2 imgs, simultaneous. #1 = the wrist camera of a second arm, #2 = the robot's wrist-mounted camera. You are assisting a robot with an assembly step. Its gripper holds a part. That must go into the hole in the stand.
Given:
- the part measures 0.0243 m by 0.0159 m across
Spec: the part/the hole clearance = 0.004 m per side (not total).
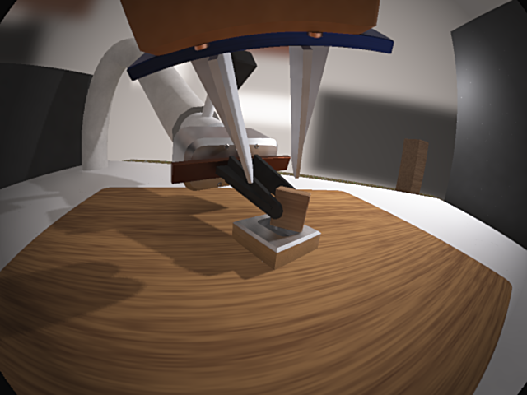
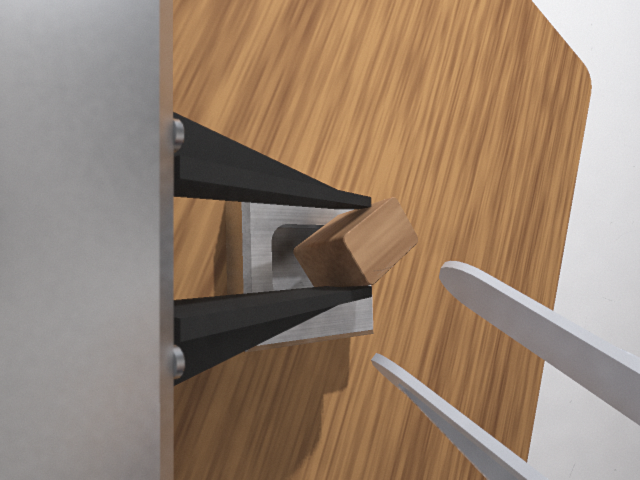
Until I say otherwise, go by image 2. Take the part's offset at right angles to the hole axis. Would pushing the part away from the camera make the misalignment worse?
Yes
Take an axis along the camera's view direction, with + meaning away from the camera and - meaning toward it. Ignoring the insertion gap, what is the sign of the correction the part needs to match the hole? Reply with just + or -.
-
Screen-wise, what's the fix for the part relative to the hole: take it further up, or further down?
Take it further down on the screen.
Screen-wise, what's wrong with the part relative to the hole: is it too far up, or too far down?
It's too far up on the screen.
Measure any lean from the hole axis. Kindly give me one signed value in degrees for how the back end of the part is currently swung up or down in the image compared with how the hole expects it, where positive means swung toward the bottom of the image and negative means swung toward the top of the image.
-5°
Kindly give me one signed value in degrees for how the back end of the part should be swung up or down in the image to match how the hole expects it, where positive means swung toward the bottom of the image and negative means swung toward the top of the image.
+5°
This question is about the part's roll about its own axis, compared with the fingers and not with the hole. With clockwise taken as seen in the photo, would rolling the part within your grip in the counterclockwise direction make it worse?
Yes
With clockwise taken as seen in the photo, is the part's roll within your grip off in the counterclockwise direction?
Yes
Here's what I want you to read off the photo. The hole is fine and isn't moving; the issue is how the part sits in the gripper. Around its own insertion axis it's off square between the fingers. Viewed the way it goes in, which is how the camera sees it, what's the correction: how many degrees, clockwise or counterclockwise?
32 degrees clockwise
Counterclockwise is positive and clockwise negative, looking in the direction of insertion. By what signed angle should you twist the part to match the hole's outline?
-32°
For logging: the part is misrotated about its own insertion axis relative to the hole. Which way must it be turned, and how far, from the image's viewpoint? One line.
clockwise 32 degrees
